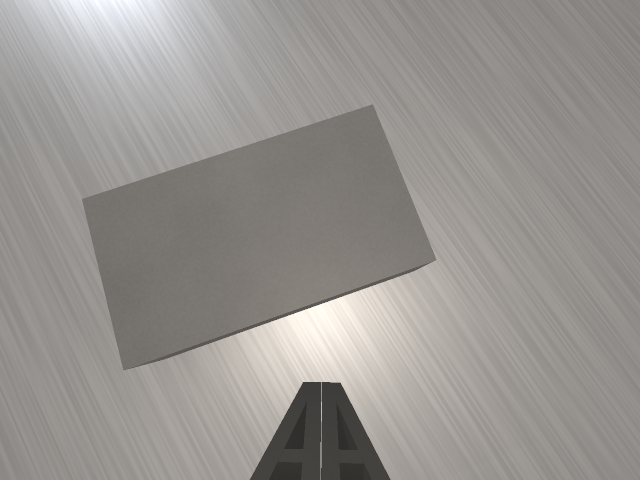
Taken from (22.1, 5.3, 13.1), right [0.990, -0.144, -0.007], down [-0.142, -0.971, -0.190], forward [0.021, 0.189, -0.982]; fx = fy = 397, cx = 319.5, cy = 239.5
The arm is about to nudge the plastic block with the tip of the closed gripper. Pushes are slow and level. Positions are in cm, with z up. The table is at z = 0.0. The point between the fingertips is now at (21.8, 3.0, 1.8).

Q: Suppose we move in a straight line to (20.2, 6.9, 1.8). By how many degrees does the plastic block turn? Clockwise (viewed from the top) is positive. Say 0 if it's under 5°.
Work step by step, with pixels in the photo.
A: The push goes from (321, 402) to (250, 270).
In the photo, it goes mostly up.
The center of mass is at (263, 238).
The push's line passes left of the center of mass.
Pushing up, left of the center of mass, turns it clockwise.
Answer: 17
